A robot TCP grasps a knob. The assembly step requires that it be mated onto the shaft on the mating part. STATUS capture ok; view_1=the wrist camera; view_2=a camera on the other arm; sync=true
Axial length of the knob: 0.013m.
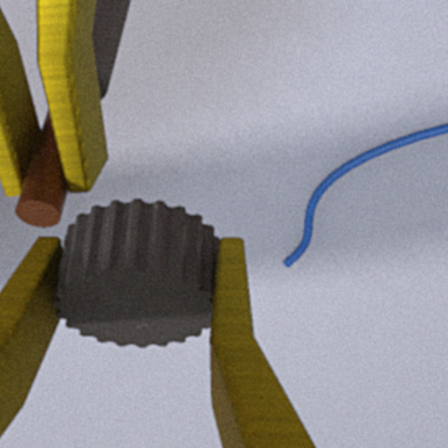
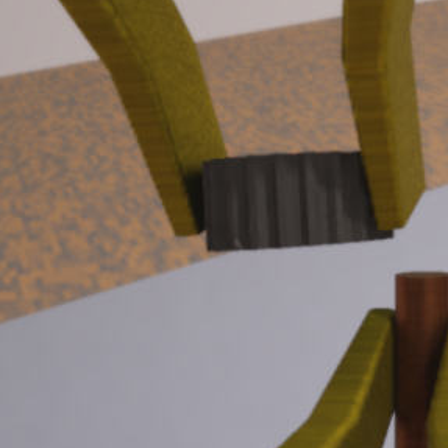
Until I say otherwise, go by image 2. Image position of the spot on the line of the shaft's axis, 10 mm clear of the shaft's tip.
(423, 206)
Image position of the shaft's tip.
(423, 274)
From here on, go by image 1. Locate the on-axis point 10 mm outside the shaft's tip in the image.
(23, 261)
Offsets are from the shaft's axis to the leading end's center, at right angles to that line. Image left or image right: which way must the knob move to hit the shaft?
Image left
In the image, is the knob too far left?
No
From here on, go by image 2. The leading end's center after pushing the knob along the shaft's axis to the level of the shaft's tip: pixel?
(303, 270)
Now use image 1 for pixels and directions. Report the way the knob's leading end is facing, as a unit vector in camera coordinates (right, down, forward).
[-0.01, -0.74, 0.67]
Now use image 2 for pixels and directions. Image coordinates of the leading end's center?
(303, 244)
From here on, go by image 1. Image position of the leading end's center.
(143, 244)
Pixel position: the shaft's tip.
(38, 214)
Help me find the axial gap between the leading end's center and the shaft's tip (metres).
0.0041 m
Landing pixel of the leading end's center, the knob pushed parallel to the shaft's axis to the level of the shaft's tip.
(146, 225)
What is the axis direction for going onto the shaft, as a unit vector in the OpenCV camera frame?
[0.05, -0.73, 0.69]
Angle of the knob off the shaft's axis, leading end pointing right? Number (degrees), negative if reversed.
-4
